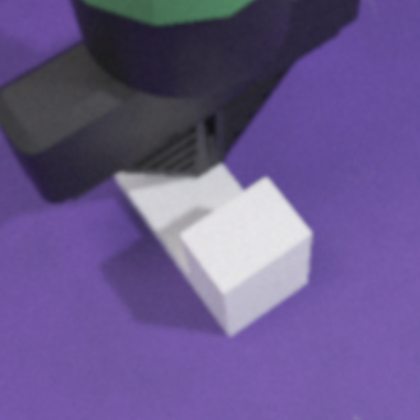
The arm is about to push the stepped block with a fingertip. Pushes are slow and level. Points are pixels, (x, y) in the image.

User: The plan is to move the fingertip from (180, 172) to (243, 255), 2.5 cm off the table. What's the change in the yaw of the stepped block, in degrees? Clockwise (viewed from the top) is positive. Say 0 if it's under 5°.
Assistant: 0
